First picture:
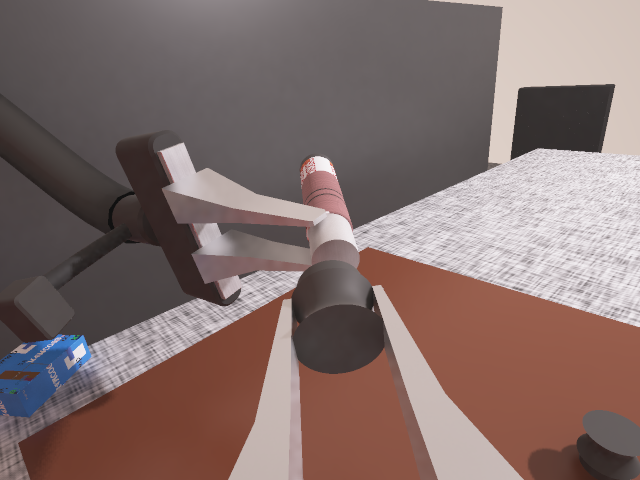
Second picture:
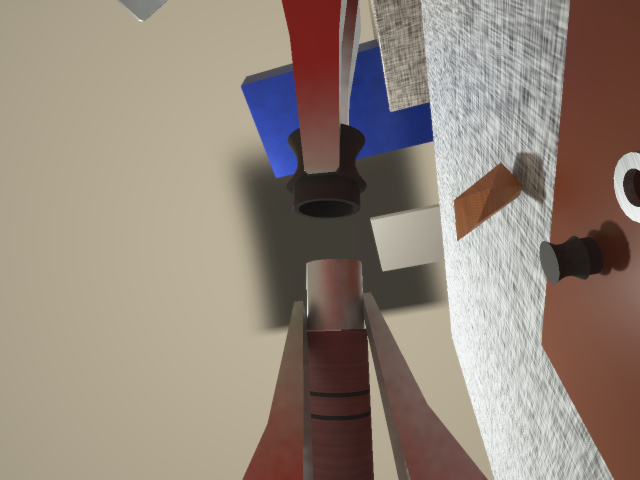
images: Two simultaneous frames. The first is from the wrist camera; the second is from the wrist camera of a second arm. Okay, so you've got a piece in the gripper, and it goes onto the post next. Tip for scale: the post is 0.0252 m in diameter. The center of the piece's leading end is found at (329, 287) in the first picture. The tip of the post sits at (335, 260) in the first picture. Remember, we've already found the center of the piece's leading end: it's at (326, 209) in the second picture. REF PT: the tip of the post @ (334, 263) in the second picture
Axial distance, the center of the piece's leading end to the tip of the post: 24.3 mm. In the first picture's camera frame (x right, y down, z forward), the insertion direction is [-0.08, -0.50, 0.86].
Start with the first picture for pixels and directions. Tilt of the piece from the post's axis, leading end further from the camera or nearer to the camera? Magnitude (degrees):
Nearer, 1°
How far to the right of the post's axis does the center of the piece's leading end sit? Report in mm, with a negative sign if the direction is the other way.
-5
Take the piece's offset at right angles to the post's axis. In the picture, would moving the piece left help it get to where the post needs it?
No
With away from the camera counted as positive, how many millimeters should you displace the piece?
2 mm
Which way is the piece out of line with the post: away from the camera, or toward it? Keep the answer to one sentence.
It is out of line toward the camera.
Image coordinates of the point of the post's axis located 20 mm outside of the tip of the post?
(340, 283)
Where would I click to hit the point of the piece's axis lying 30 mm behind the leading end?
(338, 334)
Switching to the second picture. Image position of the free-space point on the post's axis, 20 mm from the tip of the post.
(332, 221)
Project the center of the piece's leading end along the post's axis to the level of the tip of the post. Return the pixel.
(327, 261)
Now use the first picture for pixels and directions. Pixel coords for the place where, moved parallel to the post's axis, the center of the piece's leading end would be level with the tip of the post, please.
(325, 258)
